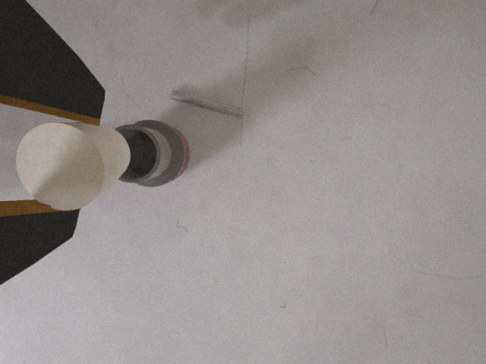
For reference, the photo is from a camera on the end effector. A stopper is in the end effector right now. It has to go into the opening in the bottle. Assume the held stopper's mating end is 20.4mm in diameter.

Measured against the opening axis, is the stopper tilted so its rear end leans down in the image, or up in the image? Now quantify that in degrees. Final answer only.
Down, 8.3 degrees
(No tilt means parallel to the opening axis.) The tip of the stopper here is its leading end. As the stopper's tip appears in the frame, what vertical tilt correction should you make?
Tip tilted down
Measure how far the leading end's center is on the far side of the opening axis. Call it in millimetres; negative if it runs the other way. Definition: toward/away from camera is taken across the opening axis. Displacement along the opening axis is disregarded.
-1.4
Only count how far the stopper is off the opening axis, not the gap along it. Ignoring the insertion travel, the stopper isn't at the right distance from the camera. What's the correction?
Move it farther from the camera.
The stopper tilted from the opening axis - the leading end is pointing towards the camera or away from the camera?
Towards
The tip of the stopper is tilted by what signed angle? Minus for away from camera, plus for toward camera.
+4.3°
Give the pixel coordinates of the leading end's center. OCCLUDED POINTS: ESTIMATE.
(103, 153)
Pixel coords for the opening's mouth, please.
(130, 154)
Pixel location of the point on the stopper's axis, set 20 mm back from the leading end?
(68, 165)
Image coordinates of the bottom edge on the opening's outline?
(131, 179)
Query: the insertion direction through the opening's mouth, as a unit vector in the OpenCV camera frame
[-0.04, -0.09, 1.00]
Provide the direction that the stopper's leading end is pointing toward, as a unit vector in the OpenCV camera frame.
[0.04, -0.23, 0.97]
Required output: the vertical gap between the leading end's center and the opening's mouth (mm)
33.0 mm
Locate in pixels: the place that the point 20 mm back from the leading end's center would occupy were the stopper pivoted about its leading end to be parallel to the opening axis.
(73, 153)
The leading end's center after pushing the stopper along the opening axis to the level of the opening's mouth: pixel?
(134, 152)
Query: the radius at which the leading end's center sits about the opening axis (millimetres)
1.5 mm
